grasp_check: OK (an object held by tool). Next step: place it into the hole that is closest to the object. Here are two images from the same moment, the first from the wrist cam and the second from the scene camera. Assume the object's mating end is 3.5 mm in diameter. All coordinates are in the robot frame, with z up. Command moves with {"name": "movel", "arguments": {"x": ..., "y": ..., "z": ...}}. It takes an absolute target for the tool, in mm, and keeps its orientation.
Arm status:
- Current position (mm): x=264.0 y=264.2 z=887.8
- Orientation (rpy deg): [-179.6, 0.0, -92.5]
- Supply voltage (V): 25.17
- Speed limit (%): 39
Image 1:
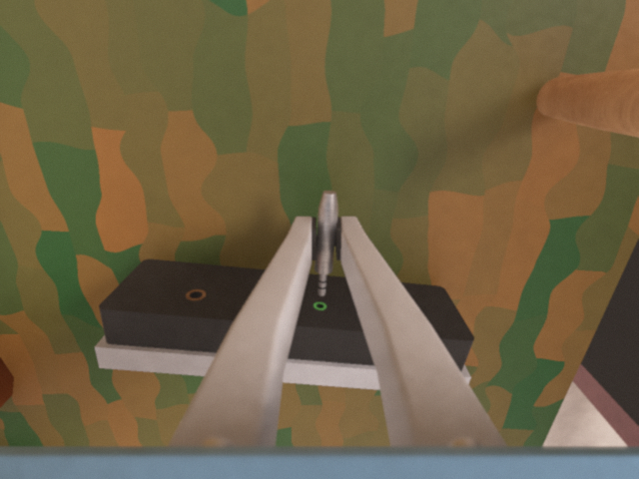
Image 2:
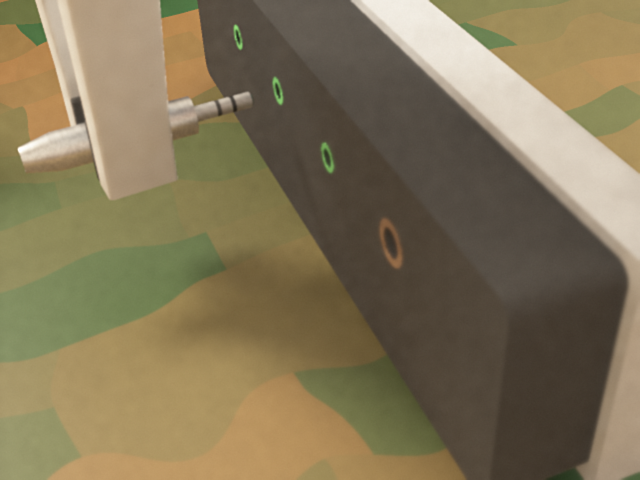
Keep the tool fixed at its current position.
{"name": "movel", "arguments": {"x": 264.0, "y": 264.2, "z": 887.8}}
